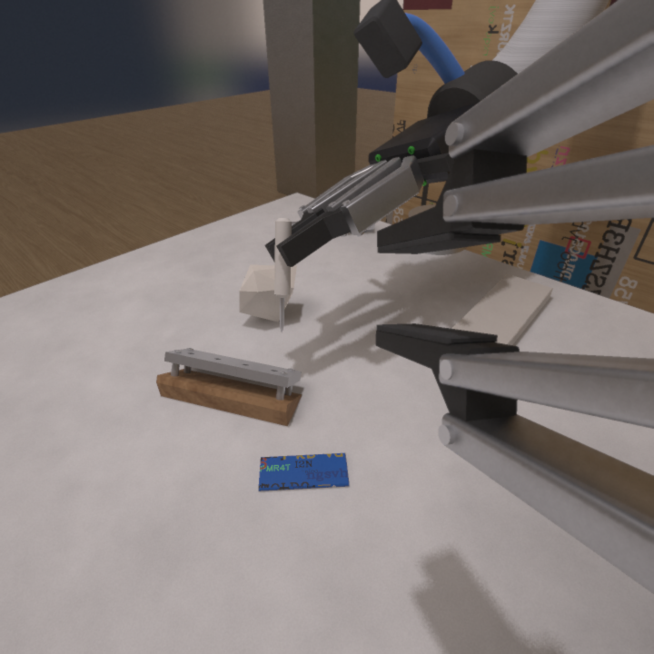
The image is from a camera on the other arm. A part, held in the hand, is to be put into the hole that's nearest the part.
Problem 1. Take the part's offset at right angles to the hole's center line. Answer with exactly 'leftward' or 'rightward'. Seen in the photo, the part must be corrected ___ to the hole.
leftward
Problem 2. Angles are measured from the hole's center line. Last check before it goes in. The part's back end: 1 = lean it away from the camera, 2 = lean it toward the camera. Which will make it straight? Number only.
1
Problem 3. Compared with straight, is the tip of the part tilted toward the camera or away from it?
The tip is tilted 6° away from the camera.
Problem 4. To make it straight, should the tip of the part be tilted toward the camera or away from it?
The tip should be tilted 6° toward the camera.
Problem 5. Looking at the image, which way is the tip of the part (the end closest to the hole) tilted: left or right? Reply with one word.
right
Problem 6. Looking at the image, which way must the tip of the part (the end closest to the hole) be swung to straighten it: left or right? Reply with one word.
left
